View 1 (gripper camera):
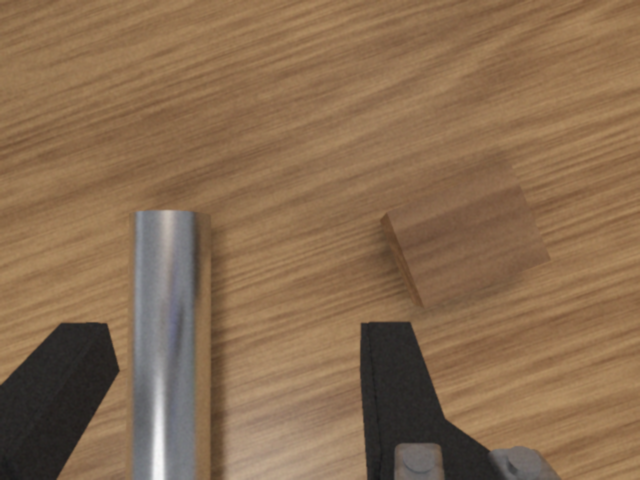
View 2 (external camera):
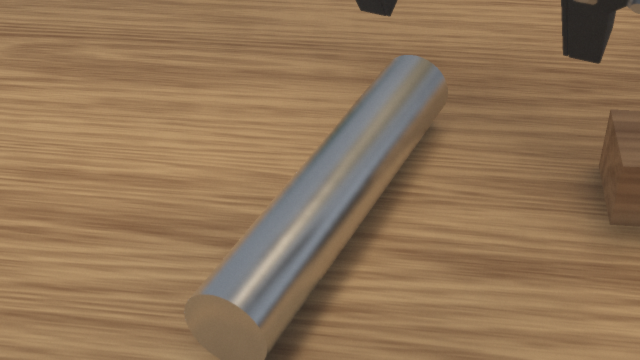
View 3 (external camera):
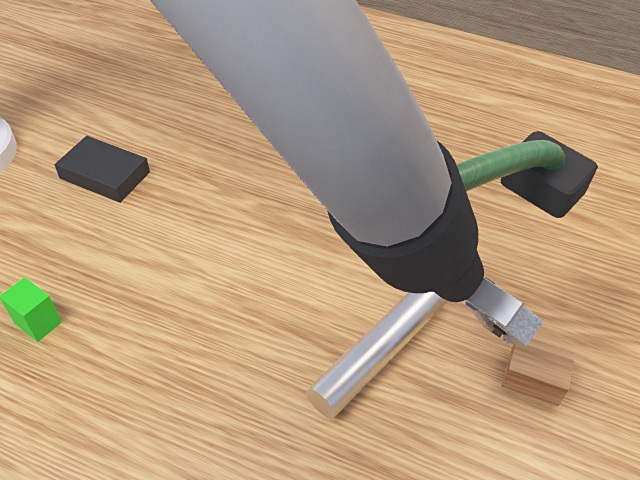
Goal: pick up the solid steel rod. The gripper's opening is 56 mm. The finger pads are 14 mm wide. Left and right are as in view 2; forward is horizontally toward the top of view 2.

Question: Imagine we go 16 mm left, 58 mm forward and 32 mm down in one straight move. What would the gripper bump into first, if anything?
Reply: Nothing
